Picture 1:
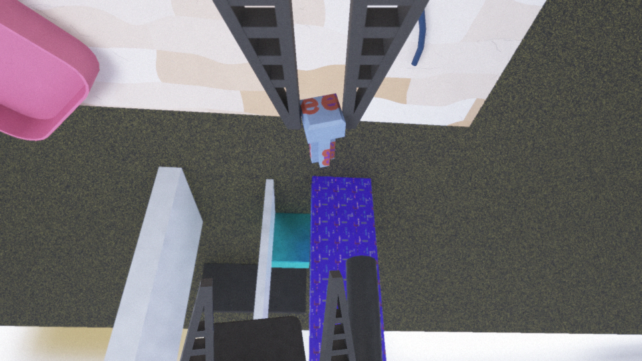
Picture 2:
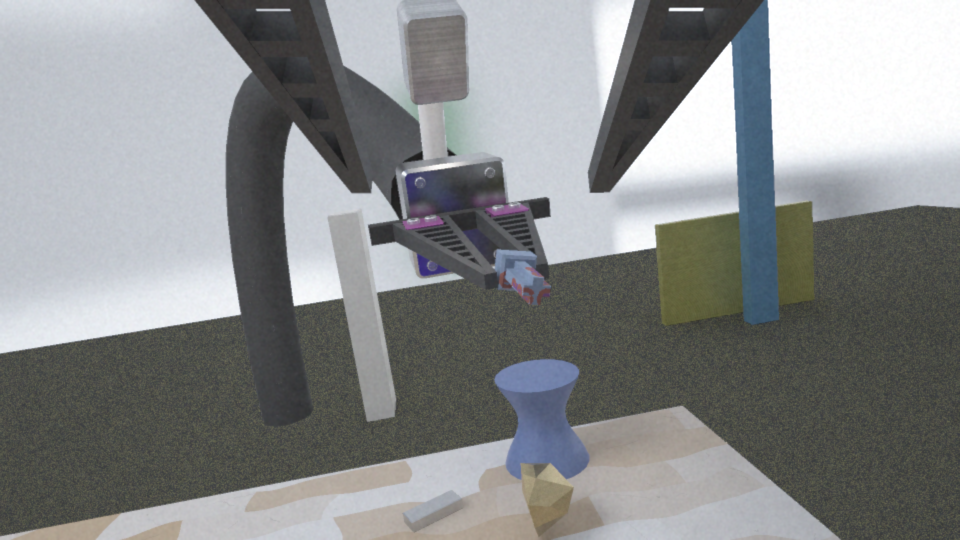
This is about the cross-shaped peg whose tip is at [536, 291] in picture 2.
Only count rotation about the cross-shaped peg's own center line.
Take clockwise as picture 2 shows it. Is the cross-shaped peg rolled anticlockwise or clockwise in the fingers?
Clockwise

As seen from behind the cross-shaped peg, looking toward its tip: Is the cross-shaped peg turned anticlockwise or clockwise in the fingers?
Anticlockwise

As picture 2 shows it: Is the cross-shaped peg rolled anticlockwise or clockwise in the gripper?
Clockwise

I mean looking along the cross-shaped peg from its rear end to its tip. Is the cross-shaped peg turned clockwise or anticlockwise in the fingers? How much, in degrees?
13 deg anticlockwise
